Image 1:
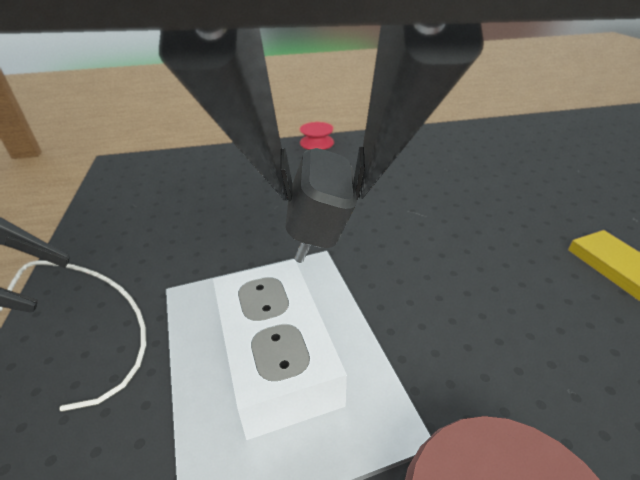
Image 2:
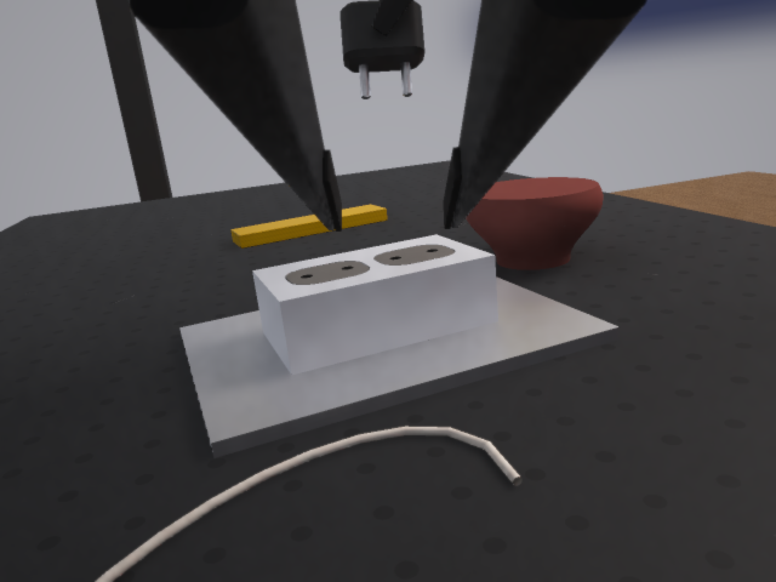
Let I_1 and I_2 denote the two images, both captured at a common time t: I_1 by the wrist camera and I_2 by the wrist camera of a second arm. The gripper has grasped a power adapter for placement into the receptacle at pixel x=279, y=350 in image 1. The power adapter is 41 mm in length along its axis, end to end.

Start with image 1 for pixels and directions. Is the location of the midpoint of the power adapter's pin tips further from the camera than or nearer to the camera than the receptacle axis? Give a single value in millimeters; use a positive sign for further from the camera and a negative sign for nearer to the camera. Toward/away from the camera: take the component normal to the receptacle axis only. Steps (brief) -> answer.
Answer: Image 1: tip at [299, 245], receptacle at [279, 350]
Image 2: tip at [386, 96], receptacle at [414, 254]
Let g be the gap along the axis, d the offset away from image 1's camera, and s the offset to the right in image 1
s ≈ 15.0 mm
In image 1 it looks 43.9 mm out along the axis: 0.6 g + 0.8 d - 0.04 s = 43.9
In image 2 it looks 72.5 mm out along the axis: 0.97 g - 0.05 d + 0.24 s = 72.5
Solving: g = 71.1 mm, d = 2.3 mm
Answer: 2.3

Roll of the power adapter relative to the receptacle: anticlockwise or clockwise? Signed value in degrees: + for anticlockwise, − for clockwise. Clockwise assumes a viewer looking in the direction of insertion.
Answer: -19

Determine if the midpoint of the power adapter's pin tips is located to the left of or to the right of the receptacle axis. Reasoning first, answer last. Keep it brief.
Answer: Tip at [299, 245], receptacle at [279, 350]
Gap along the axis ≈ 71.2 mm
Pushed straight in, it lands at [306, 343]
Its miss has a component of 26.9 px to the right
Scale that way ≈ 1.8 px/mm
Offset = 26.9 / 1.8 = 14.9 mm
Answer: right

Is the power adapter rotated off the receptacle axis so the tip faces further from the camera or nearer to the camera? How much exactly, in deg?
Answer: 5 deg further
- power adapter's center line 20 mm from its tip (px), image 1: [314, 212]
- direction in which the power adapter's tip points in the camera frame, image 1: [-0.33, 0.71, 0.62]
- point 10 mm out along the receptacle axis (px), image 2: [412, 233]
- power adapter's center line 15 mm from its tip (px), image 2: [384, 64]
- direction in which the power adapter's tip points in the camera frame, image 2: [0.08, 1.00, -0.06]
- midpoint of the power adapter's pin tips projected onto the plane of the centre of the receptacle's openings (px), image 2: [401, 248]

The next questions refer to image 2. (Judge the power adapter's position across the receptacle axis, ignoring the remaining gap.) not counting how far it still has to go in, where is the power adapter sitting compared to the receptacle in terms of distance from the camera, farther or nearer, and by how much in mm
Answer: farther, 14.1 mm

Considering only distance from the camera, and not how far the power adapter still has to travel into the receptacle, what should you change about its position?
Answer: Move it closer to the camera

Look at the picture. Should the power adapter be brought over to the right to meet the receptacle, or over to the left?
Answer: right

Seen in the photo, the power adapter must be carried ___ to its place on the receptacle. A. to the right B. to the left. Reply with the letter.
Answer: A
